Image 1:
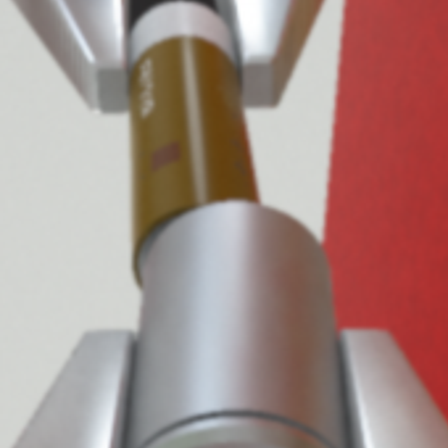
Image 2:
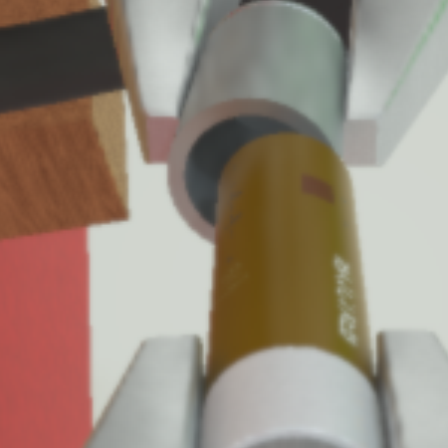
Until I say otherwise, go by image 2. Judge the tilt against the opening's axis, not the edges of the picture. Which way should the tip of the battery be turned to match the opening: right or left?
Right

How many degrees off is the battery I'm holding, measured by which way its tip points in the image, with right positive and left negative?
-4°

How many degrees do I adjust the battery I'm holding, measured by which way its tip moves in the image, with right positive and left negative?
4°

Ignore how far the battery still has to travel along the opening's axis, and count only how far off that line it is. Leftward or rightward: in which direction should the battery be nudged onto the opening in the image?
Leftward

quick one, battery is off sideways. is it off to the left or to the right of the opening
to the right

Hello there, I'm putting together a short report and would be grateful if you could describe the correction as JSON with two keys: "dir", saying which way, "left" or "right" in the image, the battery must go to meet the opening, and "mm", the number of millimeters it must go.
{"dir": "left", "mm": 4.7}
